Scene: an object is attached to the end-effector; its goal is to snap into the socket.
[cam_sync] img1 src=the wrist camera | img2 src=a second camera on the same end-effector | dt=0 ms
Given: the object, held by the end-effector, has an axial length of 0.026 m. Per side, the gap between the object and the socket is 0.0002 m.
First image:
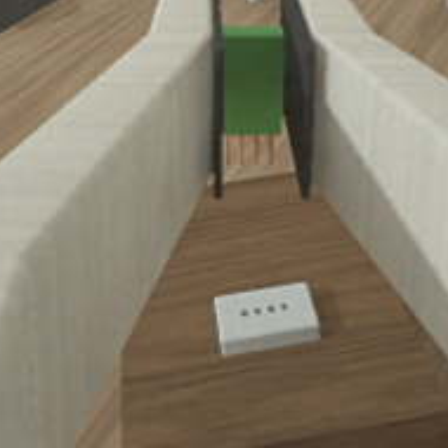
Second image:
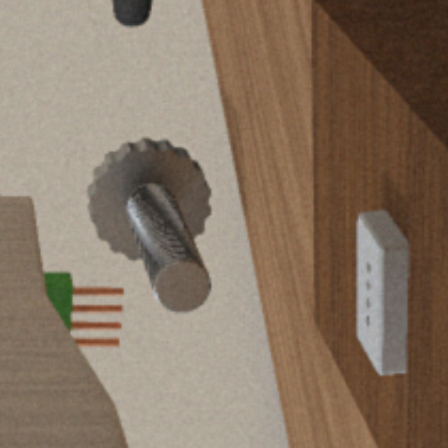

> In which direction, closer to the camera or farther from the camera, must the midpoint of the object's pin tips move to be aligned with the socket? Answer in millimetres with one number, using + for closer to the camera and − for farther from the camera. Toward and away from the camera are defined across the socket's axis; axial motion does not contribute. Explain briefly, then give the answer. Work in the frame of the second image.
The second image: tip at [121, 317], socket at [367, 293]
The first image: tip at [248, 163], socket at [265, 309]
Let g be the gap along the axis, d the offset away from the second image's camera, and s the offset downward in the second image
s ≈ -0.1 mm
In the second image it looks 30.1 mm out along the axis: 0.97 g + 0.23 d = 30.1
In the first image it looks 0.0 mm across the axis (right is positive): -0.55 d - 0.84 s = 0.0
Solving: g = 31.0 mm, d = 0.2 mm
=> 0.2

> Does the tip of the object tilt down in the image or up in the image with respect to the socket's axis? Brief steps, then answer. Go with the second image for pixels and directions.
Tip at [121, 317]
10 mm back along its center line: [42, 316]
If it were straight, that would be at [42, 325]
The difference has a component of 8.1 px up in the image
At about 7.91 px/mm, that's 8.1 / 7.91 = 1.0 mm
Its tail end leans asin(1.0 / 10) = 6° that way, so its tip points down in the image
=> Down

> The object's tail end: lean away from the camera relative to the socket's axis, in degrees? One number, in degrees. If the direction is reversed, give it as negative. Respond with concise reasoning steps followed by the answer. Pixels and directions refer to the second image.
If it were straight, the object would be seen about 86° from end-on
It's seen about 83° from end-on
Its tail end leans 86 - 83 = 3° closer to the camera, so its tip points farther from the camera
=> -3
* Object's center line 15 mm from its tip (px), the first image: [249, 87]
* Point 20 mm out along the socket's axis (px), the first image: [254, 217]
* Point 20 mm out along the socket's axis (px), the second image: [208, 309]
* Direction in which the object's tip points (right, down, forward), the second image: [1.00, 0.00, 0.00]
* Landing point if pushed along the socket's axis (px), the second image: [367, 293]
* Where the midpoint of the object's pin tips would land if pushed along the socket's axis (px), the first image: [264, 308]

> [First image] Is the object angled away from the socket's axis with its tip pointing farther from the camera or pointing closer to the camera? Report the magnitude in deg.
1° closer
